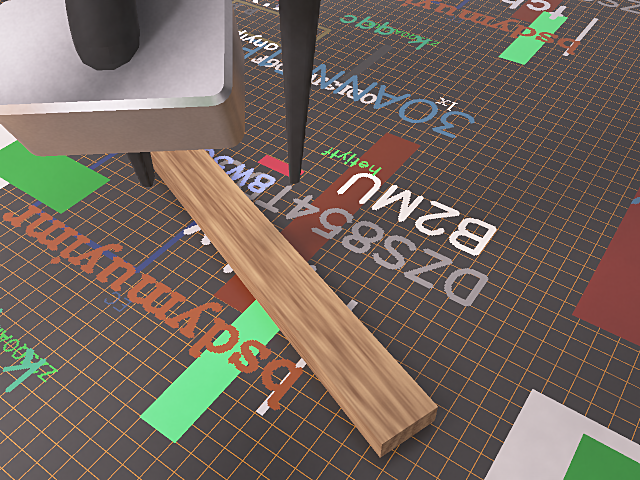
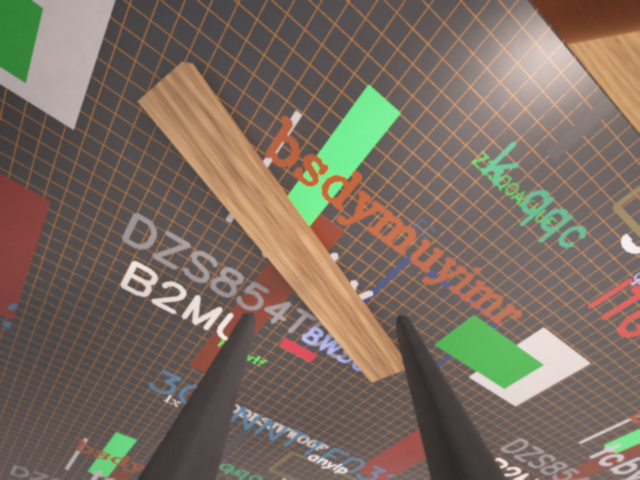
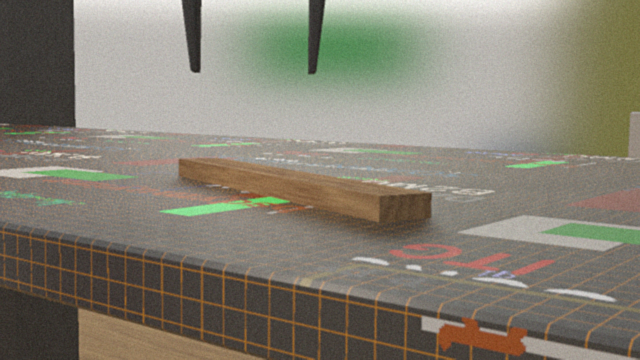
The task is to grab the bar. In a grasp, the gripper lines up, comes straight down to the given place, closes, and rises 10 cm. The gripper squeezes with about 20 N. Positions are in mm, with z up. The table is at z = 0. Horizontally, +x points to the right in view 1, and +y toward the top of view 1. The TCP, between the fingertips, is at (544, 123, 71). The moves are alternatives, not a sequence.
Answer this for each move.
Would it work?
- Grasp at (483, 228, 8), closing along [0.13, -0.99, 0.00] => No.
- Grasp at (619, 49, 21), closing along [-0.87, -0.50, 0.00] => No.
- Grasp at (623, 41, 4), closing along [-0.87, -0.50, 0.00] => Yes.
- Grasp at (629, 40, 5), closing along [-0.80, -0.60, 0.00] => Yes.
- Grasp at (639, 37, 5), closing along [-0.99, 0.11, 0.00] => No.
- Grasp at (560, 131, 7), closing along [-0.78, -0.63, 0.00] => Yes.
